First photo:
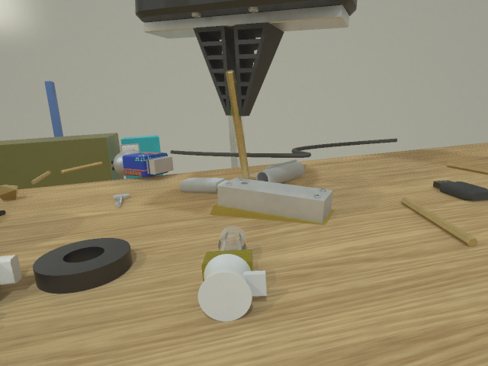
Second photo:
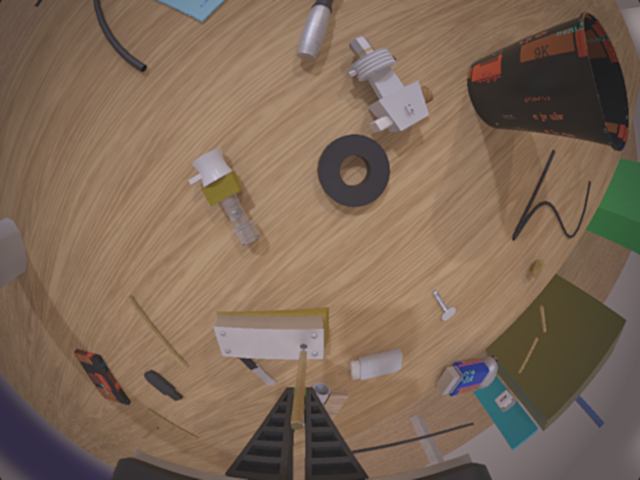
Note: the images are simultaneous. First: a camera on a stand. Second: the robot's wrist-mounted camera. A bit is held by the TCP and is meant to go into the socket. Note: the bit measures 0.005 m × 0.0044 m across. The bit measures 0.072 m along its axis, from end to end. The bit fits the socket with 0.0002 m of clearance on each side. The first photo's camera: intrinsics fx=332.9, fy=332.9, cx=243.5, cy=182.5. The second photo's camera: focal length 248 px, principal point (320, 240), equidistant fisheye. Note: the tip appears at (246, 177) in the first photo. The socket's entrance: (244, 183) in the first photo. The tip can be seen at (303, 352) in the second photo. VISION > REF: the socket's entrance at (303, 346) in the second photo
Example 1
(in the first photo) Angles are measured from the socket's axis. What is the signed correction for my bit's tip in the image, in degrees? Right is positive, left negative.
-8.6°

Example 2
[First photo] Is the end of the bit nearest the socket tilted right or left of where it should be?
right

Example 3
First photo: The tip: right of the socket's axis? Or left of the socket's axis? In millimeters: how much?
Right, 1.0 mm

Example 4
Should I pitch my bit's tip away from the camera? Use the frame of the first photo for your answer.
No.

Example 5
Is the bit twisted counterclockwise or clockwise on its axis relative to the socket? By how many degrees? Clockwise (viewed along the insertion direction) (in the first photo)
Unclear from this view: probably between 24.0° clockwise and 14.0° counterclockwise. I'd look again from closer, or from another side.

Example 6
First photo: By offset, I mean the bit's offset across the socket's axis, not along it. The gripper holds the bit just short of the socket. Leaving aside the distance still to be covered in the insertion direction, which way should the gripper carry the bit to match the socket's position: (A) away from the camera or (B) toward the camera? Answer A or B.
B

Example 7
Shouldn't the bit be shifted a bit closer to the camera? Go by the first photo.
Yes
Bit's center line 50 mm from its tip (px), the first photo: (235, 108)
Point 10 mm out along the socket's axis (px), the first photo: (244, 168)
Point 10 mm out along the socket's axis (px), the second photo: (303, 357)
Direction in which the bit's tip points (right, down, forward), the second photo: [-0.03, 0.04, 1.00]
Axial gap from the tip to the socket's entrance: 3.6 mm
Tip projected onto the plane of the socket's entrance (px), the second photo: (303, 349)
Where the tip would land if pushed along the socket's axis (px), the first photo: (246, 182)
